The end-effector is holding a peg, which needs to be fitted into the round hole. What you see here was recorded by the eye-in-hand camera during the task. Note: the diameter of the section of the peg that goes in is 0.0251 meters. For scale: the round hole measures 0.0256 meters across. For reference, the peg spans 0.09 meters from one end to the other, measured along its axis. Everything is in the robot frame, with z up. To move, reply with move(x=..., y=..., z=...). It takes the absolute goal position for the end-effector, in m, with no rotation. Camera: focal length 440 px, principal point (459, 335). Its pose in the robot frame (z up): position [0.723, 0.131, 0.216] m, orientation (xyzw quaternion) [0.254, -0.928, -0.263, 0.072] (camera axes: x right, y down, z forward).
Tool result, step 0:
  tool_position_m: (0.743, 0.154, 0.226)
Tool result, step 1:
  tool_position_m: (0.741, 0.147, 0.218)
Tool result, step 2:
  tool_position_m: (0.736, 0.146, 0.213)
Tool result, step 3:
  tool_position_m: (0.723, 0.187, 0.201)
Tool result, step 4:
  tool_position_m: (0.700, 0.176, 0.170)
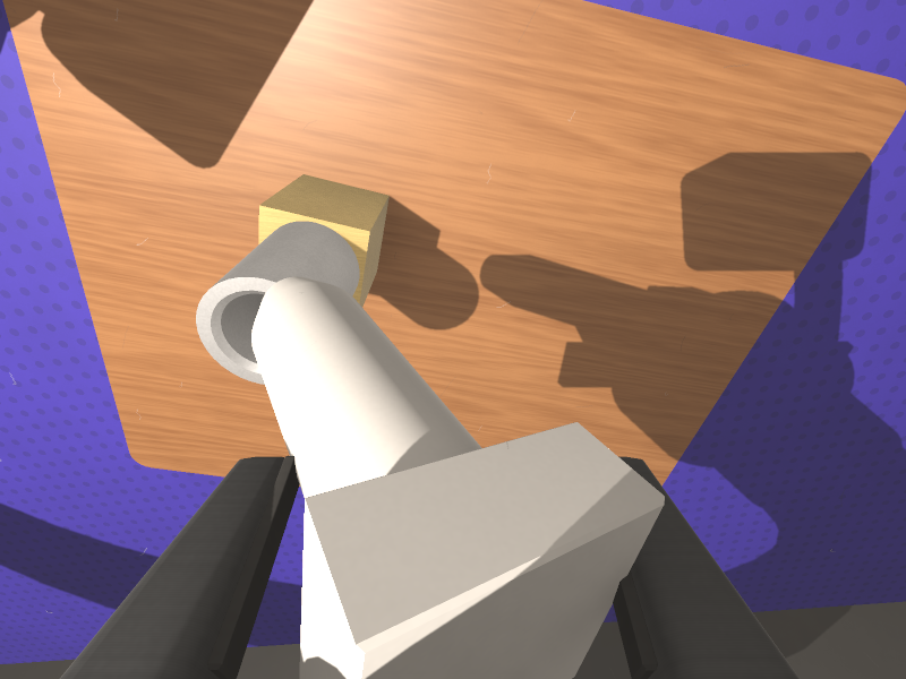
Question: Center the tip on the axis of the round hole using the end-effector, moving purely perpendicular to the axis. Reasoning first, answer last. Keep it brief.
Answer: Now at (0.700, 0.176, 0.170)
Move by (0.007, 0.023, 0.000)
x: 0.700 + 0.007 = 0.707
y: 0.176 + 0.023 = 0.199
z: 0.170 + 0.000 = 0.170
=> move(x=0.707, y=0.199, z=0.170)

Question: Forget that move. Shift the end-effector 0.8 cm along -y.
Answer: move(x=0.700, y=0.168, z=0.170)
